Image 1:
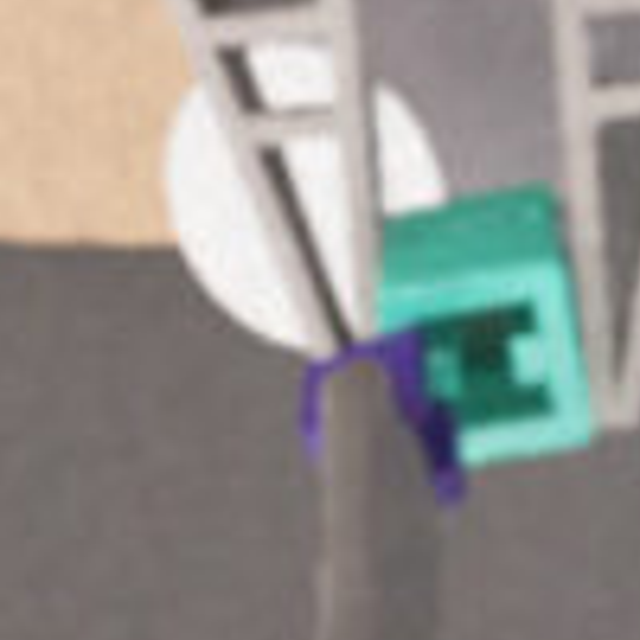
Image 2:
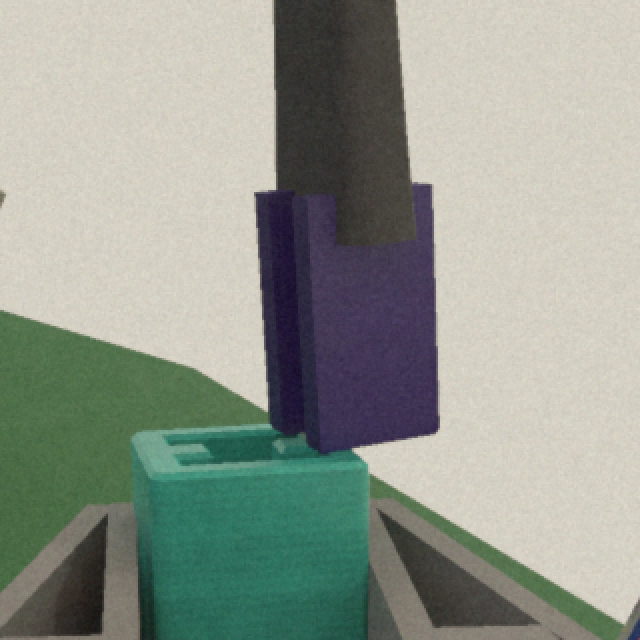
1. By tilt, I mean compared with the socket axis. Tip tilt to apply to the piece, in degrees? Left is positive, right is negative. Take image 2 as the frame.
+3°

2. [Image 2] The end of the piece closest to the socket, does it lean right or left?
It leans right.

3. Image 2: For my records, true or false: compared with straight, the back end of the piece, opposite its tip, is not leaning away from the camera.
True

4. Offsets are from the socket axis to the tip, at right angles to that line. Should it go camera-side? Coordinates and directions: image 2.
Yes.

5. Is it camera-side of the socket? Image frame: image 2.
No.

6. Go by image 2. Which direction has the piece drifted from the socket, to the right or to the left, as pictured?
It has drifted to the right.
